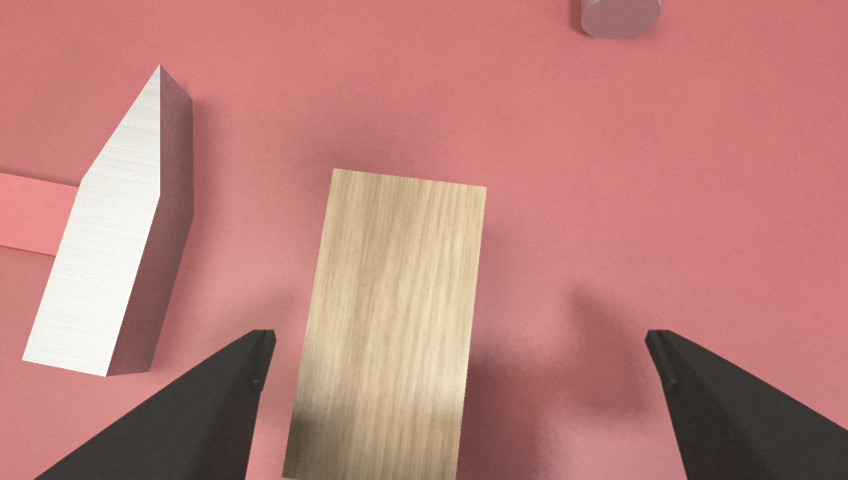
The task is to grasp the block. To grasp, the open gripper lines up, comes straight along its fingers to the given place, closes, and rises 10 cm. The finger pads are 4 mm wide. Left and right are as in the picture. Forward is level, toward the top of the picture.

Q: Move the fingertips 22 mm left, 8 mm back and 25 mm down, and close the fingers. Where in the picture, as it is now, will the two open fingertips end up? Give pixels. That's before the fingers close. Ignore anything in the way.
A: (222, 362) and (536, 362)

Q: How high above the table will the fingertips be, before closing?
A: 29 mm

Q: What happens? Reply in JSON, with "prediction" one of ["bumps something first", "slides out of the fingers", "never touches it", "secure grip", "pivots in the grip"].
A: {"prediction": "secure grip"}

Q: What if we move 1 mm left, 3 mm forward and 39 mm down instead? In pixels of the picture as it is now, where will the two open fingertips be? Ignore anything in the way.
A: (305, 327) and (589, 327)

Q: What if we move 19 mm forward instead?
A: (280, 256) and (639, 256)

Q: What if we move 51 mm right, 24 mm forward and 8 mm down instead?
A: (479, 242) and (813, 243)

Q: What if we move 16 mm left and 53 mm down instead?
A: (271, 337) and (534, 337)

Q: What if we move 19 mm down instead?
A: (294, 335) and (617, 335)

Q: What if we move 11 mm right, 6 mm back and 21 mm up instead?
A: (300, 360) and (743, 360)
